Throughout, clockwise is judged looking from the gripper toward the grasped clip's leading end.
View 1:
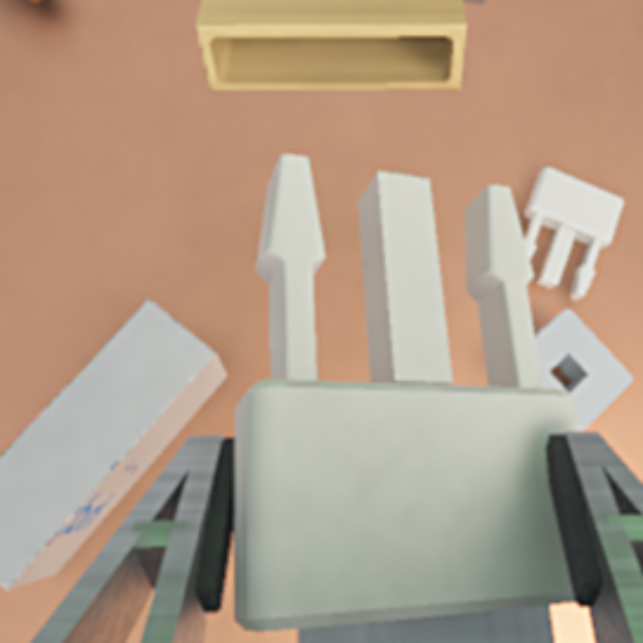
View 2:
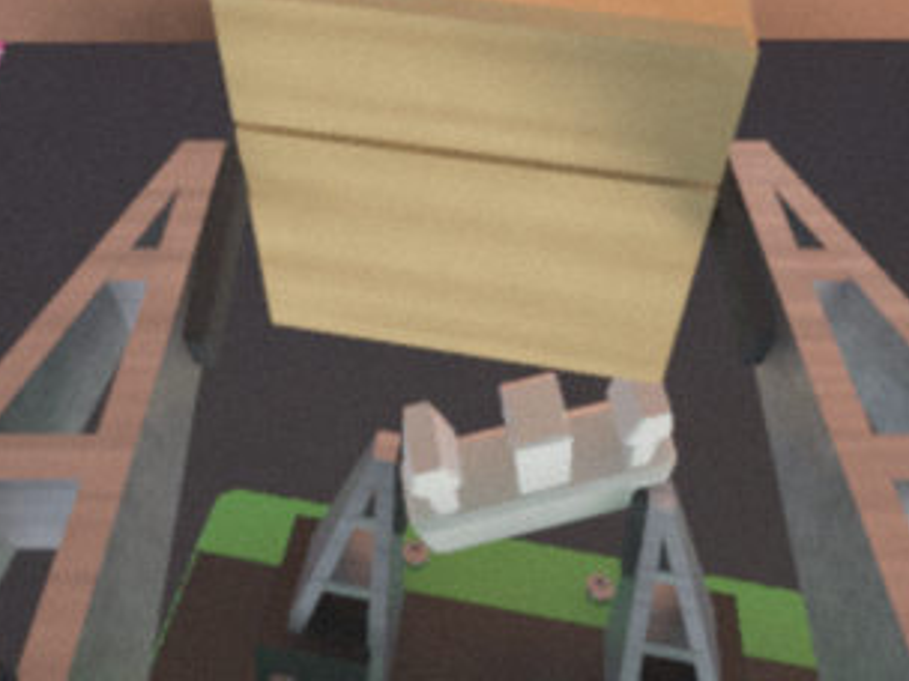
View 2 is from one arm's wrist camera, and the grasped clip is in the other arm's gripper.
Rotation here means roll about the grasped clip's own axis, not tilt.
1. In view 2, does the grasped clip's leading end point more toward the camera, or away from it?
Toward

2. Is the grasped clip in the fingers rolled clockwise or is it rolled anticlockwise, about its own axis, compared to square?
Clockwise
